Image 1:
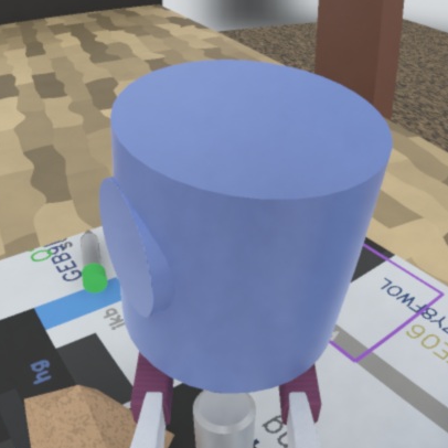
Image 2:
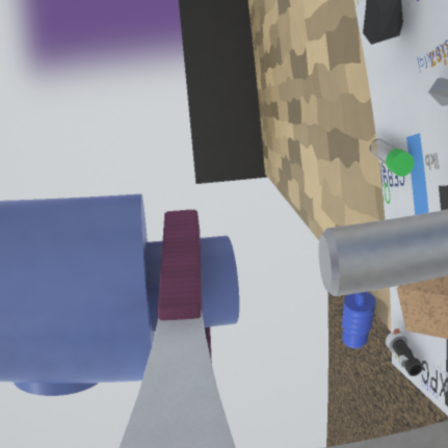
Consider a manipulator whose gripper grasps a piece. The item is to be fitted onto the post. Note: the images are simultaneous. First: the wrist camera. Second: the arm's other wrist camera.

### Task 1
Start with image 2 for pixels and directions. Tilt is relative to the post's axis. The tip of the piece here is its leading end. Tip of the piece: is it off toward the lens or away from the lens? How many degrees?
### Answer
Away from the lens, 7.3°
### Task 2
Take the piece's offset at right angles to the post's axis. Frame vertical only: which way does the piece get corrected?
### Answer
Toward the top
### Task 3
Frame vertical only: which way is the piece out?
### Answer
Toward the bottom
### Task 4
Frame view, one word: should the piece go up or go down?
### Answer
up
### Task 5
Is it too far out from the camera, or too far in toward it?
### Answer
Too far in toward the camera, 1.1 mm.
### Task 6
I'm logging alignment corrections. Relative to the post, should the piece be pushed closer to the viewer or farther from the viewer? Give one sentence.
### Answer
It should be pushed farther from the viewer.
